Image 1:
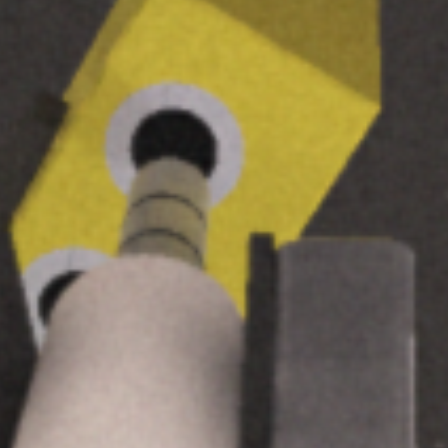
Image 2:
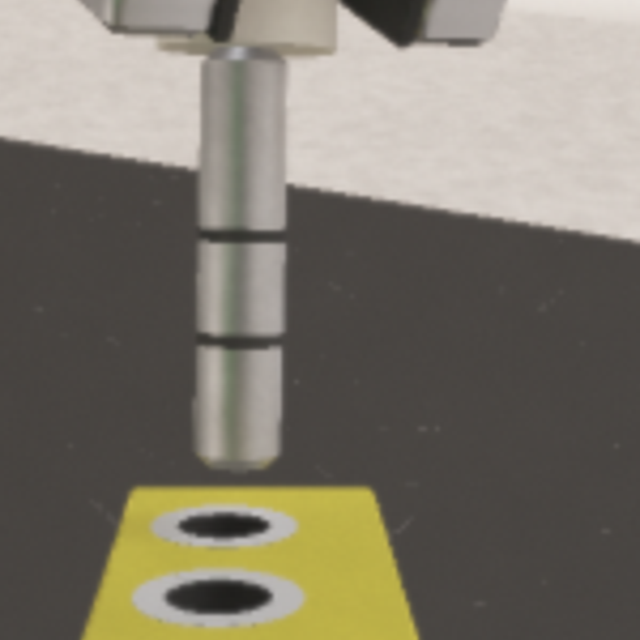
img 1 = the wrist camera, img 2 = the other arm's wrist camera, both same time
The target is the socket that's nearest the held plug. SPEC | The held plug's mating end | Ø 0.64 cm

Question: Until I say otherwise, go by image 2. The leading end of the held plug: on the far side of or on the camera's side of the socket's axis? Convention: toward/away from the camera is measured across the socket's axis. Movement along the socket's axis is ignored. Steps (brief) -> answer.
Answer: Image 2: tip at [236, 464], socket at [224, 525]
Image 1: tip at [170, 194], socket at [174, 150]
Let g be the gap along the axis, d the offset away from image 2's camera, and s the offset to the right in image 2
s ≈ 1.0 mm
In image 2 it looks 4.6 mm out along the axis: 0.96 g + 0.28 d = 4.6
In image 1 it looks 3.3 mm out along the axis: 0.34 g - 0.91 d + 0.22 s = 3.3
Solving: g = 5.2 mm, d = -1.4 mm
Answer: Camera's side

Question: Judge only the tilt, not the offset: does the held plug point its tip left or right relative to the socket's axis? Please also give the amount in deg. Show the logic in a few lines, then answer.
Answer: Tip at [236, 464]
30 mm back along its center line: [245, 50]
If it were straight, that would be at [236, 48]
The difference has a component of 9.8 px right
At about 14.18 px/mm, that's 9.8 / 14.18 = 0.7 mm
Its back end leans asin(0.7 / 30) = 1° that way, so its tip points left
Answer: Left, 1°

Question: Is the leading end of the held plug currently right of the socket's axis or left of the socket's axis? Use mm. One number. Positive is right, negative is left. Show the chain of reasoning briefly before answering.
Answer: Tip at [236, 464], socket at [224, 525]
Gap along the axis ≈ 5.2 mm
Pushed straight in, it lands at [236, 531]
Its miss has a component of 12.6 px right
Scale that way ≈ 13.19 px/mm
Offset = 12.6 / 13.19 = 1.0 mm
Answer: 1.0

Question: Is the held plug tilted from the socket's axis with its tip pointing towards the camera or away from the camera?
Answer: Towards

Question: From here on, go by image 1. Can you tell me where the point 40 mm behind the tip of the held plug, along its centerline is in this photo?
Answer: [137, 419]

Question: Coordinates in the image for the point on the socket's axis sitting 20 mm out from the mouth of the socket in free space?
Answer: [148, 246]

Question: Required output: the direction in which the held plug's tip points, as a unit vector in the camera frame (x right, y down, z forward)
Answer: [-0.01, -0.46, 0.89]

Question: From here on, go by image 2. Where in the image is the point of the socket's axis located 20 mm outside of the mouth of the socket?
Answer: [223, 263]

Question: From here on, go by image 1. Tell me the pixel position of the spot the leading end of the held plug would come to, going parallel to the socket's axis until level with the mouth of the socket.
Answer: [176, 171]

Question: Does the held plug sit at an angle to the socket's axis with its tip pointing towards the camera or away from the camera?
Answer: Away

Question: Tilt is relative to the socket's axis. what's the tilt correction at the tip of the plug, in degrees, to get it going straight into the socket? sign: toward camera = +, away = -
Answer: +2°
